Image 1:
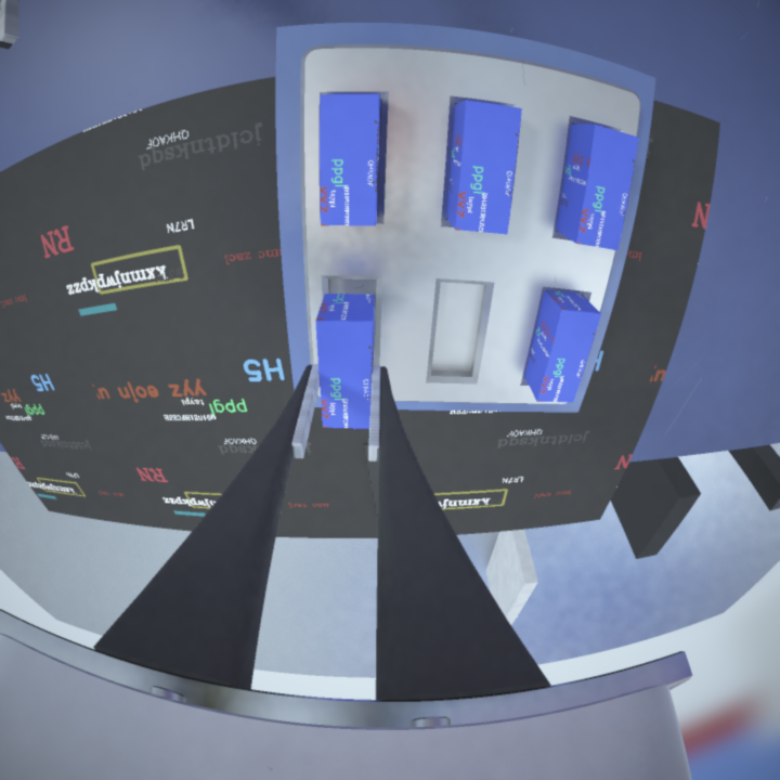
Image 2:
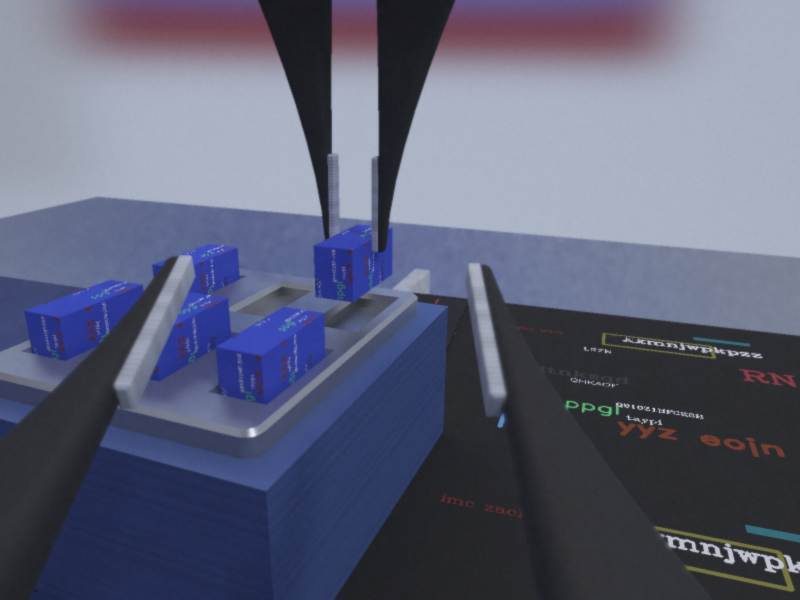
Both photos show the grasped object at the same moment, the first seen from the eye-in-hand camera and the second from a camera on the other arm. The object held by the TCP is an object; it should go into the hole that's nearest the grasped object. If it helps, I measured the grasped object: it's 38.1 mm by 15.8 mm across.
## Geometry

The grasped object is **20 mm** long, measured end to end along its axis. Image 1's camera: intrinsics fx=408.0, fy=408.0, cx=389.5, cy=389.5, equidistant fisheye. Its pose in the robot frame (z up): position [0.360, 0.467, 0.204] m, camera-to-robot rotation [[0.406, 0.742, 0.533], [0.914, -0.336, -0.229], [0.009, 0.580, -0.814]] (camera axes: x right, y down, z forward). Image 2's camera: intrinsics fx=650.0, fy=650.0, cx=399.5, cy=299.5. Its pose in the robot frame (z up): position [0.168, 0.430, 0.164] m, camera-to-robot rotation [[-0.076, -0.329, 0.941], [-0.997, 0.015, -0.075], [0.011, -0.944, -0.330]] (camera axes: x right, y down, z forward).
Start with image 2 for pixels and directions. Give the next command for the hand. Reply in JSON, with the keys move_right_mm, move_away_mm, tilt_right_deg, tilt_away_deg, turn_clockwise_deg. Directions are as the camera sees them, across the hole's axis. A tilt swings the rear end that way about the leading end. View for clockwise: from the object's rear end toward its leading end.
{"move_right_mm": 0.1, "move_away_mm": -0.1, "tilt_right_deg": 0, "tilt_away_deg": 0, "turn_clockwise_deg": 0}
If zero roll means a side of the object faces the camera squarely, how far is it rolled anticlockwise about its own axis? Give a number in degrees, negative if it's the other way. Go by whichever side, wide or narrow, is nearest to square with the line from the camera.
-26
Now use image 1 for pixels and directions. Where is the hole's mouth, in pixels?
[352, 331]
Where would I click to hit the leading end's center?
[350, 346]
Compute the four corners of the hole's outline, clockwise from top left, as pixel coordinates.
[327, 281], [376, 281], [374, 377], [331, 376]
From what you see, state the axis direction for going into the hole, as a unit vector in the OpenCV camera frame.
[-0.01, -0.58, 0.81]
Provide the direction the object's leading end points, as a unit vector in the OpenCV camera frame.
[-0.01, -0.58, 0.82]
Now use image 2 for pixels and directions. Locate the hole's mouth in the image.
[356, 310]
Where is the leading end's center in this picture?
[355, 285]
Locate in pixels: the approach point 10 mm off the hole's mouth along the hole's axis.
[356, 286]
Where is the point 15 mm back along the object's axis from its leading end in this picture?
[355, 249]
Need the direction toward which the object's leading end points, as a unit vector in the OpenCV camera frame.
[-0.01, 0.94, 0.33]
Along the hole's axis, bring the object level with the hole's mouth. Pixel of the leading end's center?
[356, 309]
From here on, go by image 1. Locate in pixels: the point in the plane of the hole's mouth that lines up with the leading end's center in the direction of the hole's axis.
[352, 331]
